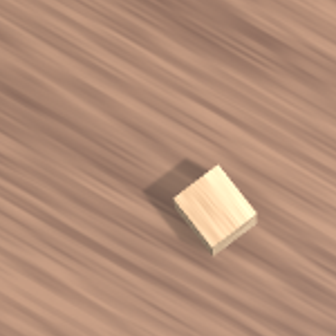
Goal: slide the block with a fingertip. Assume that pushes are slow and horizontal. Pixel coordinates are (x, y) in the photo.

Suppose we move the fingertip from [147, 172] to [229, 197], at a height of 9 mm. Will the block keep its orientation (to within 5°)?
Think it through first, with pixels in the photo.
In the photo, it goes mostly right.
The center of mass is at [215, 210].
The push's line passes above the center of mass.
Pushing right, above the center of mass, turns it clockwise.
Answer: No
